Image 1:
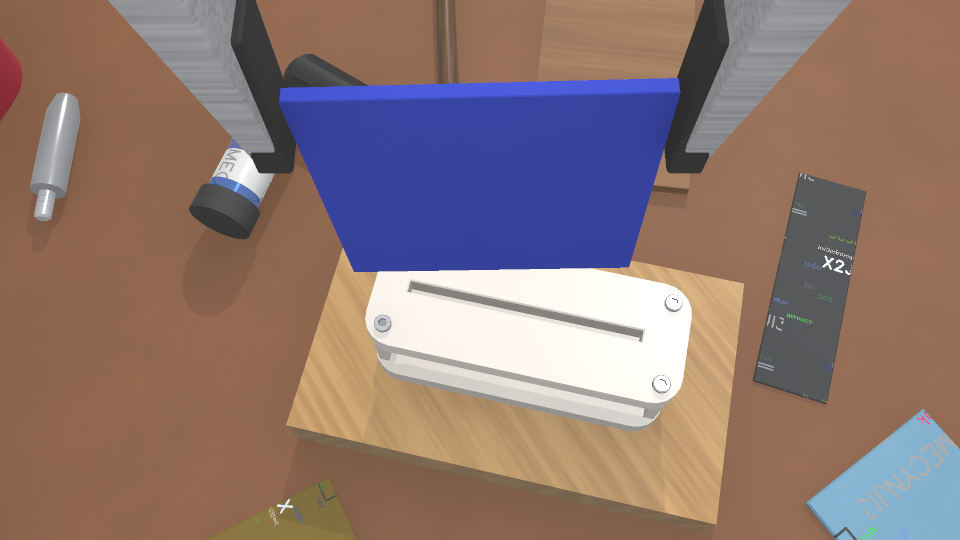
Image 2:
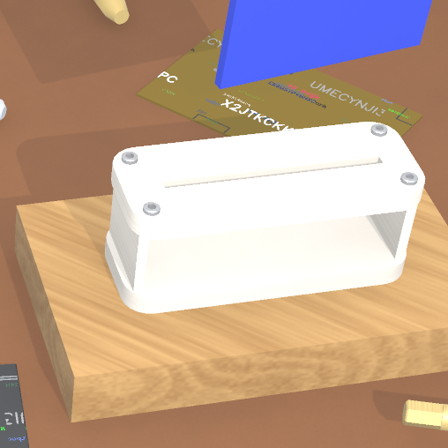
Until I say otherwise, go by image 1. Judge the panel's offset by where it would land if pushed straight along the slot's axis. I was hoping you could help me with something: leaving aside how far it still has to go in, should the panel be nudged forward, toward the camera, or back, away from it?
back
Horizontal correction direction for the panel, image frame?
right
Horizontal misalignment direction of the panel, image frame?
left
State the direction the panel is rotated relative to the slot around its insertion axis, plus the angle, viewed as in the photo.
counterclockwise, 13°
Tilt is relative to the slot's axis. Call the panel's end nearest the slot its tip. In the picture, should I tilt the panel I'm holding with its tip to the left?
Yes
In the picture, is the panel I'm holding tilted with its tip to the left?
No
